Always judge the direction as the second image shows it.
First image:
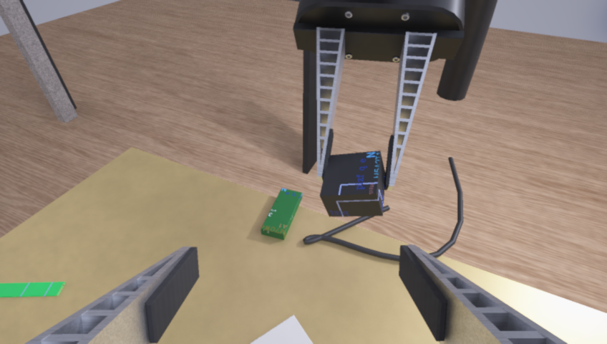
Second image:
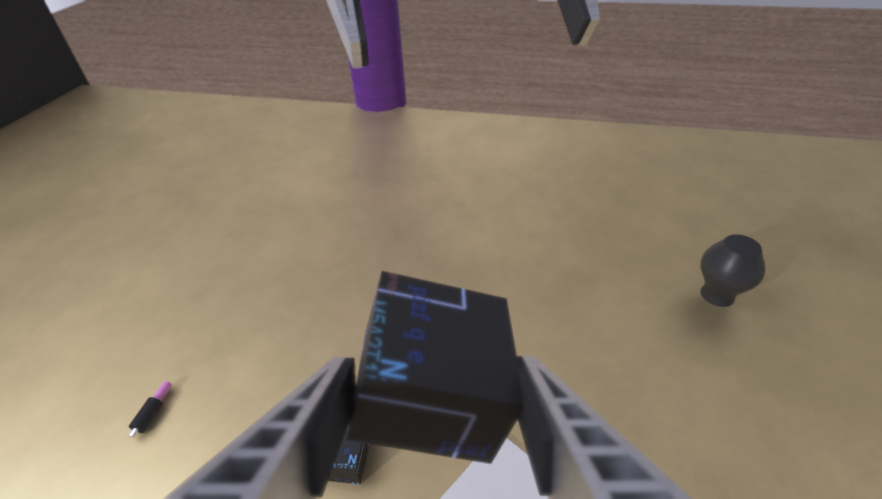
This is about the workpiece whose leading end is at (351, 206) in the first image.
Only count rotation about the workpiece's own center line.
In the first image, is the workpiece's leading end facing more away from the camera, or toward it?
toward

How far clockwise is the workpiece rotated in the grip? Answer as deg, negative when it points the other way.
16
